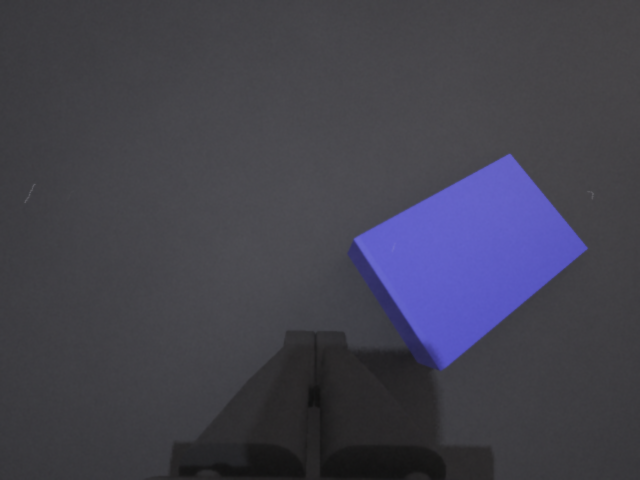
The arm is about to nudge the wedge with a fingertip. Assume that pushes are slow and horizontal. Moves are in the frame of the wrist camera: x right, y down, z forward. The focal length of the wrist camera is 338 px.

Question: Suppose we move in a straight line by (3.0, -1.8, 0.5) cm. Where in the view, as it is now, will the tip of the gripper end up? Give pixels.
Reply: (401, 285)

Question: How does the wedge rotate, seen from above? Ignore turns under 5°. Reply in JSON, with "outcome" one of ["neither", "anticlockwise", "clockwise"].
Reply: {"outcome": "neither"}
